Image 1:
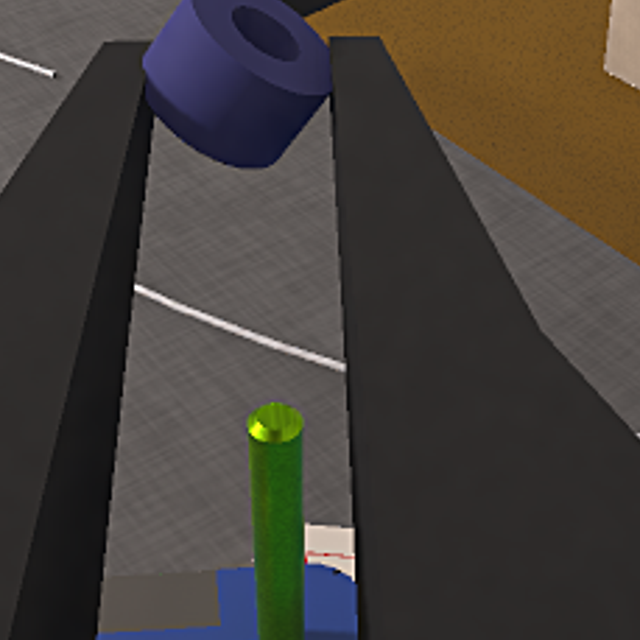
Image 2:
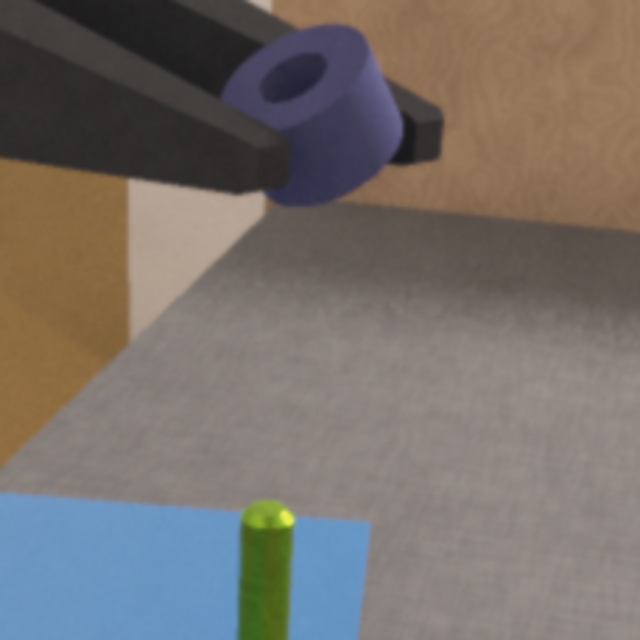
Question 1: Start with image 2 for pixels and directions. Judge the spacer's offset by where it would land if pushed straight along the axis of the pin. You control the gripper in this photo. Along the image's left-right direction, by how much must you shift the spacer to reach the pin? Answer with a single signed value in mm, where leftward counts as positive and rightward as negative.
+5.8 mm
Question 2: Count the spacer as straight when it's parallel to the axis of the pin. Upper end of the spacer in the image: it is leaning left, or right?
left
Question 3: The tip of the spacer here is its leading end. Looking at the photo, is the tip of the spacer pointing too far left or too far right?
It's pointing too far right.
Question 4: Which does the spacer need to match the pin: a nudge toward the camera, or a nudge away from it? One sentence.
It needs a nudge toward the camera.
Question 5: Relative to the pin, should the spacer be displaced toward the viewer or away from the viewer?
Toward the viewer
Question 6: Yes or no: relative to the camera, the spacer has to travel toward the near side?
Yes
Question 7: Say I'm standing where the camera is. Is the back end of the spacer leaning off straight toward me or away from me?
Toward
